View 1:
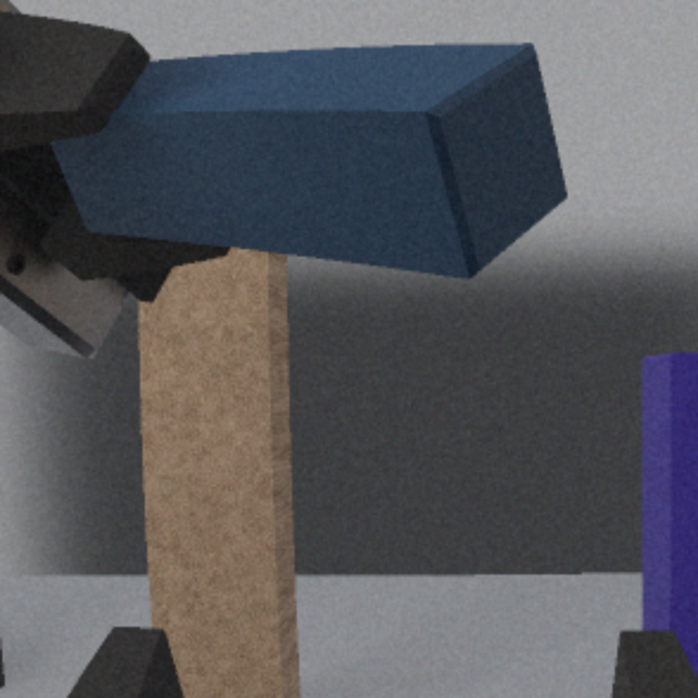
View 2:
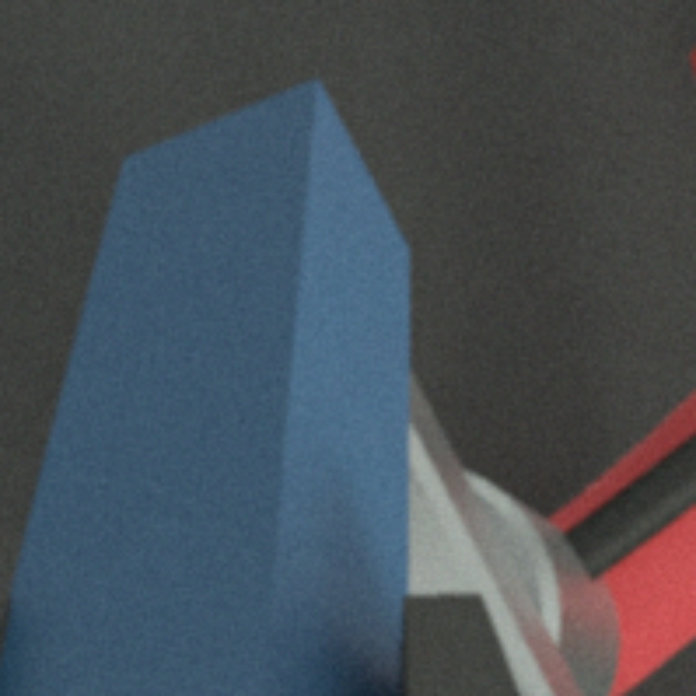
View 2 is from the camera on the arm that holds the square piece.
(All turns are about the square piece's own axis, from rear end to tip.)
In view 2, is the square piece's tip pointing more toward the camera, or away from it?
Away

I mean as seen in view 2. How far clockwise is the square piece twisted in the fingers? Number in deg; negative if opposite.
-25

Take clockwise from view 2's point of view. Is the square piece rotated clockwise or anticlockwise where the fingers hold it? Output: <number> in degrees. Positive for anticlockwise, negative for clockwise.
25

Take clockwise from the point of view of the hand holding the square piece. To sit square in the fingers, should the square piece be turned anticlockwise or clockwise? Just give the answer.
Clockwise

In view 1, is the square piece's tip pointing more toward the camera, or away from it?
Toward
